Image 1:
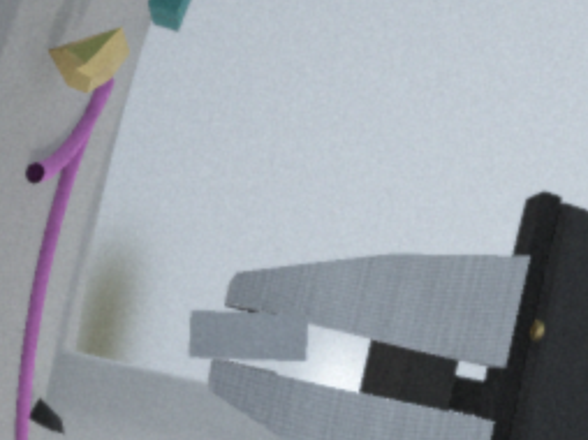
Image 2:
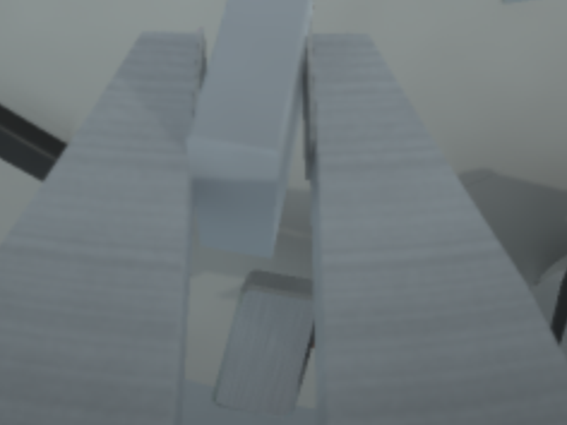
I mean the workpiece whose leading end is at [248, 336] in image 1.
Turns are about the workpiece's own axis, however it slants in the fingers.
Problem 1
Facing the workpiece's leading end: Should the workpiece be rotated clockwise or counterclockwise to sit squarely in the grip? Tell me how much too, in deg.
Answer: 11 deg clockwise
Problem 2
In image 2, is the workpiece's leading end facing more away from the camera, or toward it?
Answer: away
